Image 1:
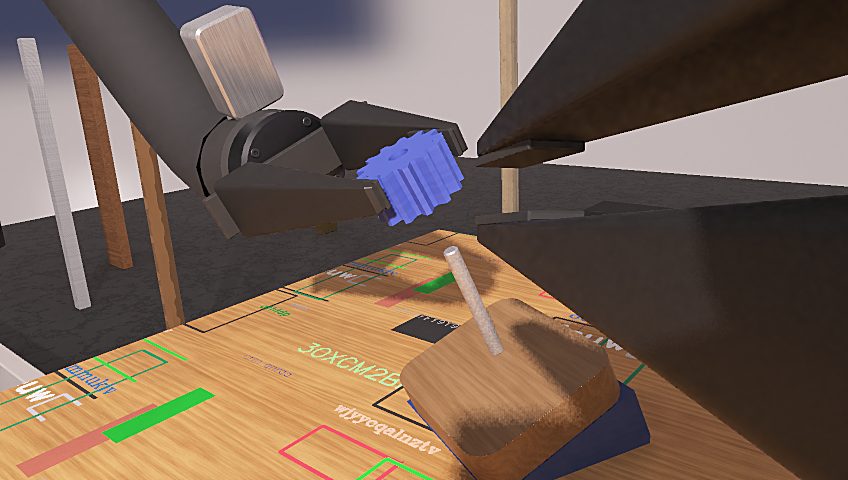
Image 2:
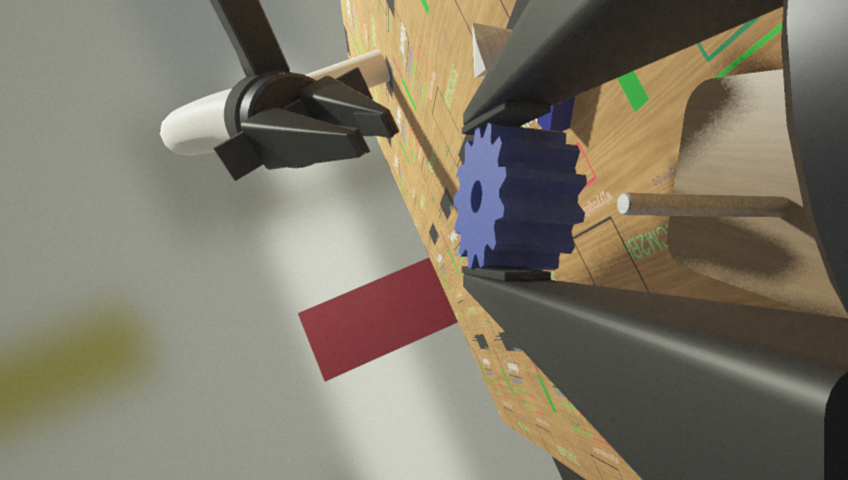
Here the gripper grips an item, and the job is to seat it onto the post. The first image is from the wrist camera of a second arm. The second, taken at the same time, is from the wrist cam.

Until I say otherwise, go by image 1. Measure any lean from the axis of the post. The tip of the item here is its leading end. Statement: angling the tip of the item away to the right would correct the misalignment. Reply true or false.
false

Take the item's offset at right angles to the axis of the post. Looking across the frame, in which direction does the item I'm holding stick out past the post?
To the left.

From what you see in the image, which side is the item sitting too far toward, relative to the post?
The left

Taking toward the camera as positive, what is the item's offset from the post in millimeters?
-3 mm

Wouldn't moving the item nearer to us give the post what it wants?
Yes
